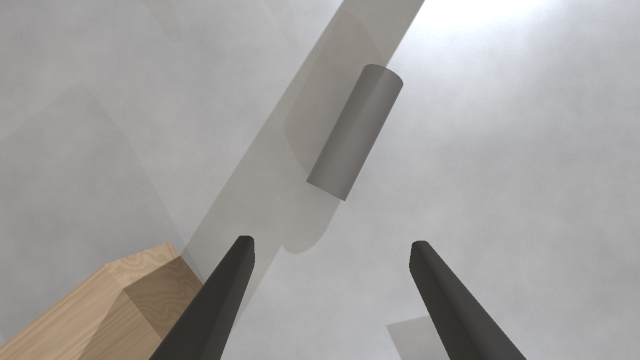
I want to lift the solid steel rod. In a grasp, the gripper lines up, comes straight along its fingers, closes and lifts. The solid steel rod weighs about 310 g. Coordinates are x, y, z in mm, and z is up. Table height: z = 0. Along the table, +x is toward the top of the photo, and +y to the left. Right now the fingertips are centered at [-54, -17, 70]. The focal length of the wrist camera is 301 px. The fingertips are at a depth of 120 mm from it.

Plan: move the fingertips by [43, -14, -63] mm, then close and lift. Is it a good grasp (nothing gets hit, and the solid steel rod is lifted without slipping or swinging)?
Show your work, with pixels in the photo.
Open fingertips: [300, 158] and [401, 161]
Their height above the table: 7 mm
Way in: clear.
The fingers overlap it by 22 mm from their tips.
Width at the pads: 32 mm
Once gripped, the pads press on it head-on.
Weight: about 310 g
Center of mass: [354, 134]
The pads can hold that.
Answer: Yes

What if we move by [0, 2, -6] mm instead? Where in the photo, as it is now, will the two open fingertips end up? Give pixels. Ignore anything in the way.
[252, 247] and [400, 251]
